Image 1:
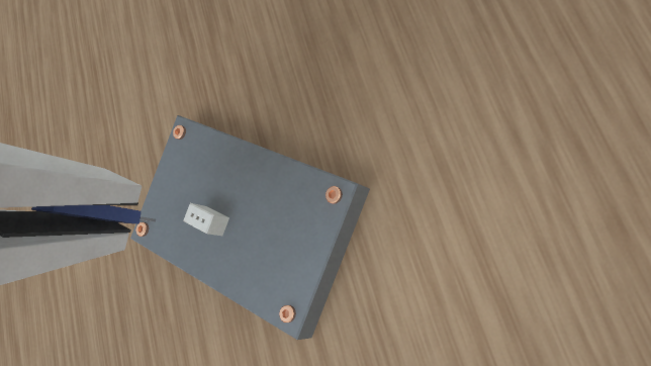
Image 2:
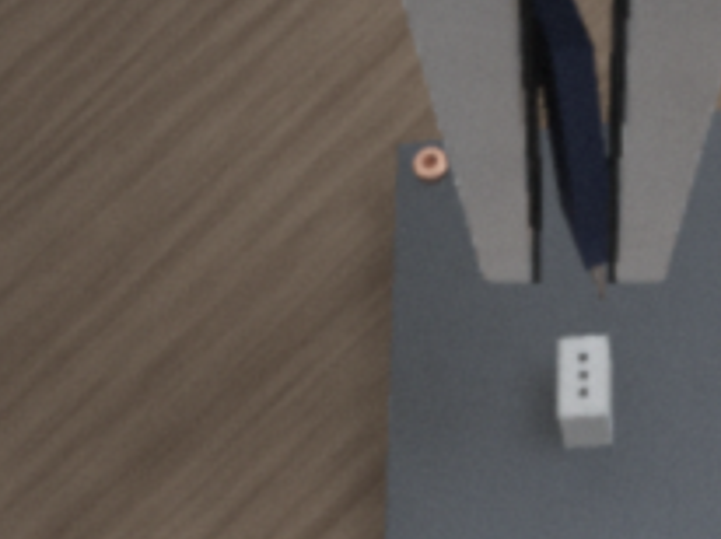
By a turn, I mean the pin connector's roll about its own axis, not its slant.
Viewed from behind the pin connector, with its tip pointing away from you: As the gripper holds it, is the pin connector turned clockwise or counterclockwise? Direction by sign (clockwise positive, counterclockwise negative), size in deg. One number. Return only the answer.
-18
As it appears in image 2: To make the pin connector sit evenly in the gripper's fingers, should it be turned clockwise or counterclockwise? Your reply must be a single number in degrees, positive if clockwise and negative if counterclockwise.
18
